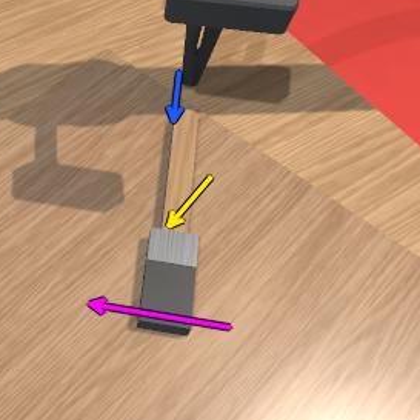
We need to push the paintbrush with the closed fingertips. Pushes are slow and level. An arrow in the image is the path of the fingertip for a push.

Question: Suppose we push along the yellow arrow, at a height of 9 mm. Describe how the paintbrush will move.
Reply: It slides, and turns counterclockwise by about 10° (seen from above).
